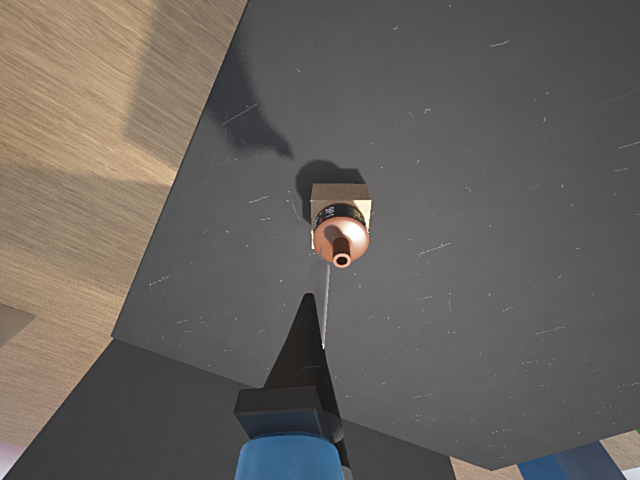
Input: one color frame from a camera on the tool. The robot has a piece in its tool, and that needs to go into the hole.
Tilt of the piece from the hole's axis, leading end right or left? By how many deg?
3 deg right
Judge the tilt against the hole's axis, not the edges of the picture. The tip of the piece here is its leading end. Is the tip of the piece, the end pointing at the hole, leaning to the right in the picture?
Yes
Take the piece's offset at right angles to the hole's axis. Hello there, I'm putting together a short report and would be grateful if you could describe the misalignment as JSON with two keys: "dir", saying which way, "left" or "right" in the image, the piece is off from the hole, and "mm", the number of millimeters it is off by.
{"dir": "left", "mm": 14.7}
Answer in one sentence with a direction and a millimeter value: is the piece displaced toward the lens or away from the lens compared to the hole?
It is displaced 13.1 mm toward the lens.
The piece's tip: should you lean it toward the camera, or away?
away
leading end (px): (321, 247)
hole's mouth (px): (341, 260)
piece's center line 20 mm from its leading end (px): (319, 265)
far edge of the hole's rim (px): (341, 265)
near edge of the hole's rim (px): (342, 256)
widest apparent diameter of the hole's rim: 12 px
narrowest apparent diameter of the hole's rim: 9 px
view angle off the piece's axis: 39 deg
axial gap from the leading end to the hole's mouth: 0.2 mm
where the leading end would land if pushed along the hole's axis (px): (321, 246)
